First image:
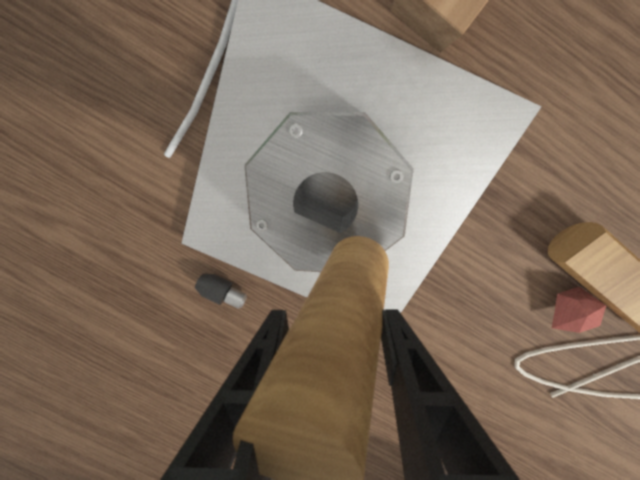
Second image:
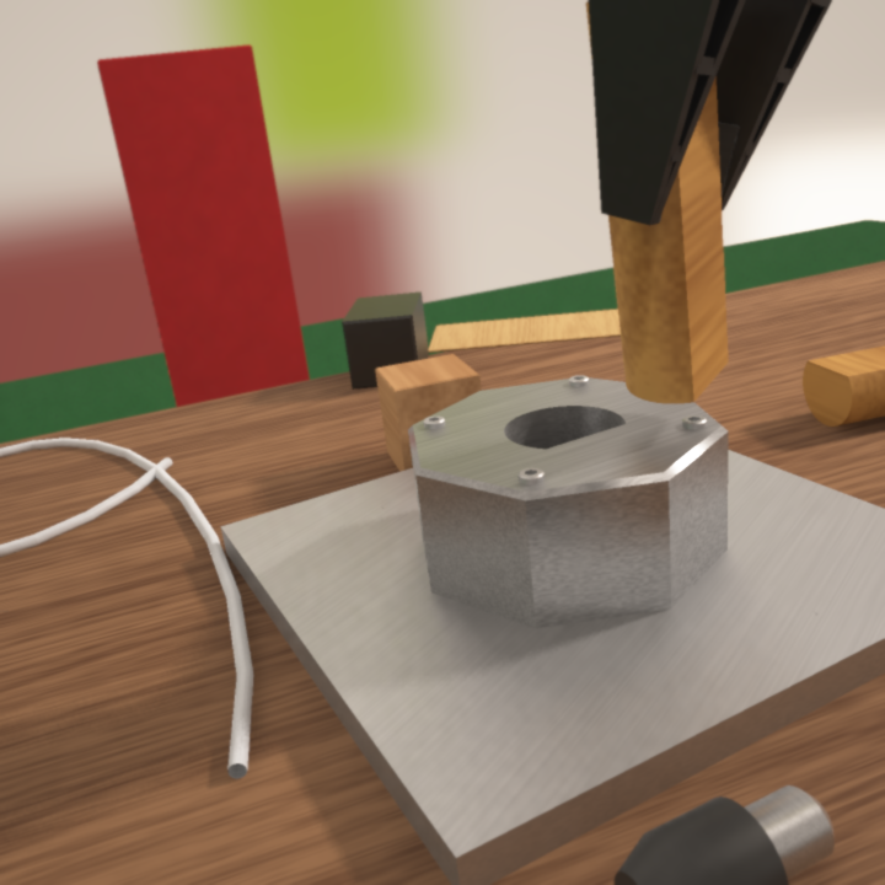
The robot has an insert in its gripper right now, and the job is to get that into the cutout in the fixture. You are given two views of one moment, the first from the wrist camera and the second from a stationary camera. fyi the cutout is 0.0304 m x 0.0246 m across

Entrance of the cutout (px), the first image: (325, 205)
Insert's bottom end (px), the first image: (359, 263)
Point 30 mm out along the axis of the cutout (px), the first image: (316, 227)
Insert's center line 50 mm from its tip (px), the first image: (335, 337)
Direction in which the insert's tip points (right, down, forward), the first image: [0.28, -0.39, 0.88]
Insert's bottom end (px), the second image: (681, 378)
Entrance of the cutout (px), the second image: (564, 426)
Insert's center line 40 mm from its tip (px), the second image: (669, 217)
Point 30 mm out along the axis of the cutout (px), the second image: (556, 309)
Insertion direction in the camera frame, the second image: [0.11, 0.93, 0.36]
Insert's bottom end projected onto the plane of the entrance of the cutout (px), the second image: (681, 417)
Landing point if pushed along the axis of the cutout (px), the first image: (358, 253)

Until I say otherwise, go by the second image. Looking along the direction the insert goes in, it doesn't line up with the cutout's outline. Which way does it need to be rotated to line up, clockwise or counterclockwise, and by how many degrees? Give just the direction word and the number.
clockwise 25

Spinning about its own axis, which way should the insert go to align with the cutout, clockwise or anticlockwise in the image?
It should go clockwise.

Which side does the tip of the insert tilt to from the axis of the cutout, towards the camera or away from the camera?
Away

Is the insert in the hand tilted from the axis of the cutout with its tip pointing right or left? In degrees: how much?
Right, 3 deg

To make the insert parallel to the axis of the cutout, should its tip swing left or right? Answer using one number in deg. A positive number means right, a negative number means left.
-3
